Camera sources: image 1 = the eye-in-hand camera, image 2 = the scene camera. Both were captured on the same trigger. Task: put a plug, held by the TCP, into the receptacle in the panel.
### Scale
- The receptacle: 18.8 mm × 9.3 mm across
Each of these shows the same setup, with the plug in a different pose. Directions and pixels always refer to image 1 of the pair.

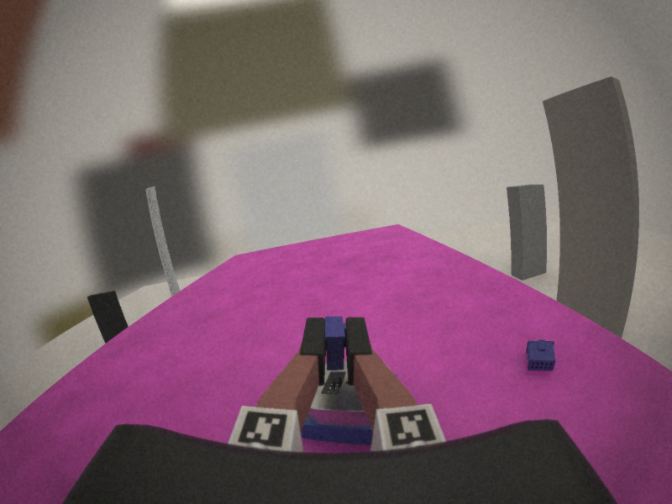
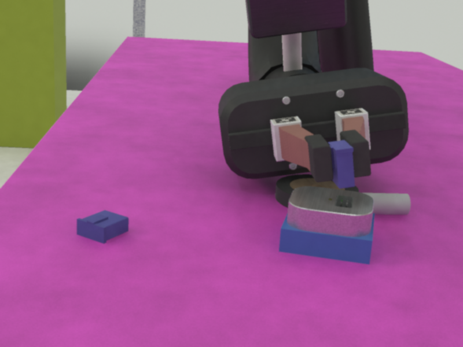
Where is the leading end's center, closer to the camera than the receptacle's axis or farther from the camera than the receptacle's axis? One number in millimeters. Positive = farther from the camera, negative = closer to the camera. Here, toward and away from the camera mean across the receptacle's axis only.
4.0
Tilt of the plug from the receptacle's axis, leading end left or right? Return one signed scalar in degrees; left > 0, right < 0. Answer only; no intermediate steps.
10
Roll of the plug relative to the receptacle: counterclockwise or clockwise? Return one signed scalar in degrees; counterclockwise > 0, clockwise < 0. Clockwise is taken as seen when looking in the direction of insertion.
17
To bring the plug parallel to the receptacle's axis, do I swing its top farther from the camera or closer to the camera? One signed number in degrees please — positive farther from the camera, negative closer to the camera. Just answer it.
4
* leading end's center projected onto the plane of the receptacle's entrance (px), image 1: [338, 376]
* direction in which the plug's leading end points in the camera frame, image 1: [0.01, 0.97, 0.25]

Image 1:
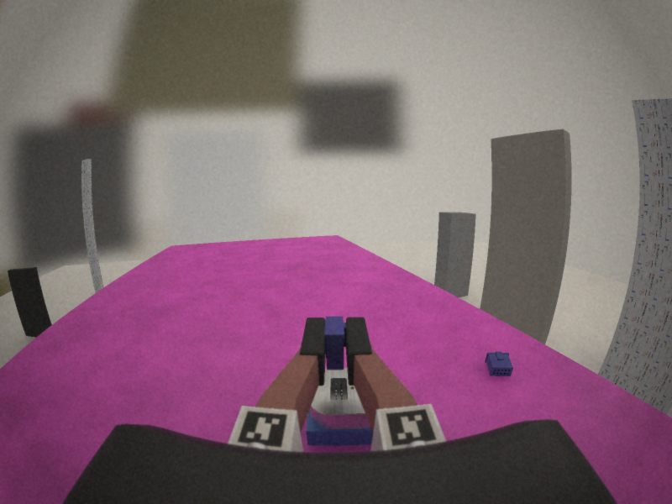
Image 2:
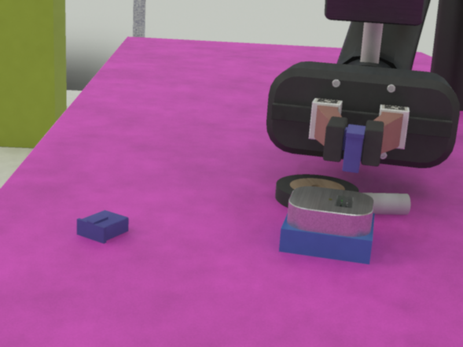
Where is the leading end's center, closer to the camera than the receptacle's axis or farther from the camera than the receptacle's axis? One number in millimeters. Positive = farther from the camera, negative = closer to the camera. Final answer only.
0.6
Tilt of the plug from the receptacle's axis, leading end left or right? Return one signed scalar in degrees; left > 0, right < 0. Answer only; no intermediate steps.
-1
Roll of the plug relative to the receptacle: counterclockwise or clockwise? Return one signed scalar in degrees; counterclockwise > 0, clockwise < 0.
0
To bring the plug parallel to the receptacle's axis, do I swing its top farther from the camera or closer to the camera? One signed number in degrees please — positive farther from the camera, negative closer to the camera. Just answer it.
-1
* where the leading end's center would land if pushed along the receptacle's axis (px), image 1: [335, 387]
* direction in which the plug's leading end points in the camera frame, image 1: [0.02, 0.98, 0.20]

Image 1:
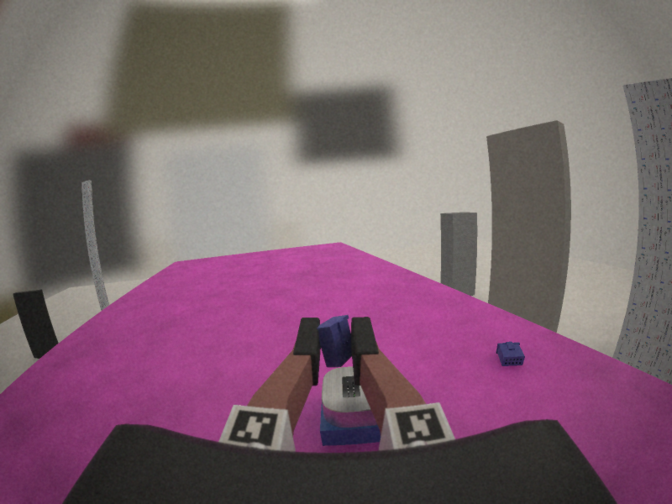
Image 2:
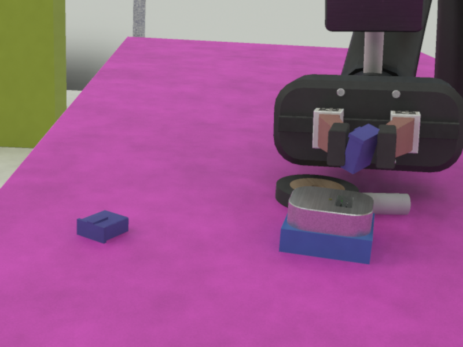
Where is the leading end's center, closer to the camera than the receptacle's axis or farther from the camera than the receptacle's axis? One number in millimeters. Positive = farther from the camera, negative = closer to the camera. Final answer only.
-2.3
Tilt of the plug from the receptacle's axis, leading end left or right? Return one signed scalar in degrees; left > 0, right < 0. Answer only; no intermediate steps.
-10
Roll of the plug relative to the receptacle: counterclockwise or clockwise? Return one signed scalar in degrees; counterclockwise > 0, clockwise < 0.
-26
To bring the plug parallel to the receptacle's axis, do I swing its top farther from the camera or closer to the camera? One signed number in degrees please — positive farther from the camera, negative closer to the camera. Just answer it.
-13
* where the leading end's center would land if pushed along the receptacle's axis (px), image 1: [344, 389]
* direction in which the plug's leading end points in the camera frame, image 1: [0.24, 0.97, -0.05]
